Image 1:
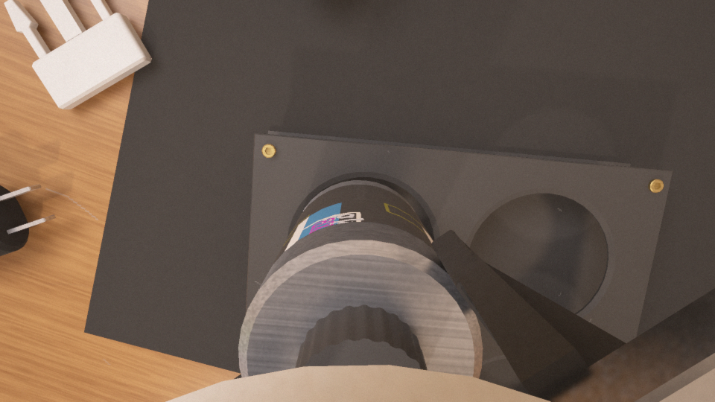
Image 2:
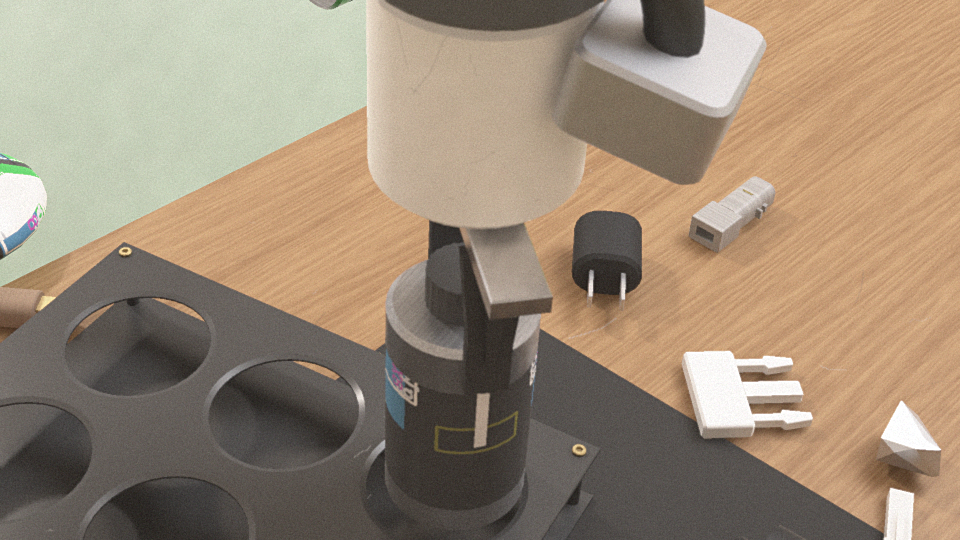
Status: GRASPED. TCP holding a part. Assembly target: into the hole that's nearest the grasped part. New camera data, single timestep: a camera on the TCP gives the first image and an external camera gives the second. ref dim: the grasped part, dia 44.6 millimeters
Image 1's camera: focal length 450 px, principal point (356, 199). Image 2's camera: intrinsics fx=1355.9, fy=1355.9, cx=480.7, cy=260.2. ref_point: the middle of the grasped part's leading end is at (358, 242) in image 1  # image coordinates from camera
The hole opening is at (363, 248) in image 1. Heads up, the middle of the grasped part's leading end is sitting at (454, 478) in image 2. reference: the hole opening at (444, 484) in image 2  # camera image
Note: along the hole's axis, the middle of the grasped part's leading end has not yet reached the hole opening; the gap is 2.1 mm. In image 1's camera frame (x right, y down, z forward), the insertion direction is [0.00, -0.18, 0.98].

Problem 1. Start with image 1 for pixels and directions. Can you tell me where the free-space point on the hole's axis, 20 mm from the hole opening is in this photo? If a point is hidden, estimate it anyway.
(364, 266)

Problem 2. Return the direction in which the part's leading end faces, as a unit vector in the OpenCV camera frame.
[0.00, -0.18, 0.98]

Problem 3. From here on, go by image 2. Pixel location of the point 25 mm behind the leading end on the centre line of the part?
(457, 426)

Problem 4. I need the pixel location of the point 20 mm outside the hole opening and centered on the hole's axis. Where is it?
(446, 442)

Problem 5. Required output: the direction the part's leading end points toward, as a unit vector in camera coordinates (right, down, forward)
[-0.05, 0.76, 0.65]

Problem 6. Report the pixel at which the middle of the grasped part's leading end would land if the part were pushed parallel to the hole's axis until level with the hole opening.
(454, 483)

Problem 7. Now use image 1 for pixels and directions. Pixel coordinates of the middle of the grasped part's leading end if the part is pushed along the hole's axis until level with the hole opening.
(358, 241)

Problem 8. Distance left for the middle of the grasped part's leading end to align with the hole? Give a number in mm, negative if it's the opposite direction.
-1.7

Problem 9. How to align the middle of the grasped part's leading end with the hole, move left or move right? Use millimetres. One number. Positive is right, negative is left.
1.7

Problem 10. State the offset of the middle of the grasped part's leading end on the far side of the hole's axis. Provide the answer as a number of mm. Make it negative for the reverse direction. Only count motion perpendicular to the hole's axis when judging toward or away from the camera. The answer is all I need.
-2.7

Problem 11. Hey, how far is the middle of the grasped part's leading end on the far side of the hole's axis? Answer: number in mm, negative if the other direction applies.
-2.7

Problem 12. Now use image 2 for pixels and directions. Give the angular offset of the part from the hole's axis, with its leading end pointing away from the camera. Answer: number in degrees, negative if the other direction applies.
0
